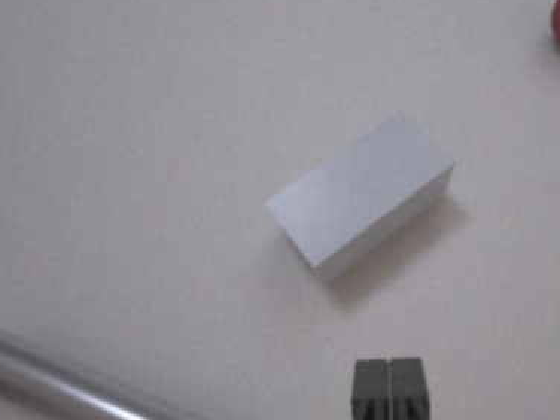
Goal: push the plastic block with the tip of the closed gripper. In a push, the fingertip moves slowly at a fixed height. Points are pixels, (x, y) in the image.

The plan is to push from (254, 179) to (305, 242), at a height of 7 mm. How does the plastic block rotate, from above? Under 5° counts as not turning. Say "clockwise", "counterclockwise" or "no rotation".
counterclockwise

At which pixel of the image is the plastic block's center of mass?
(363, 197)
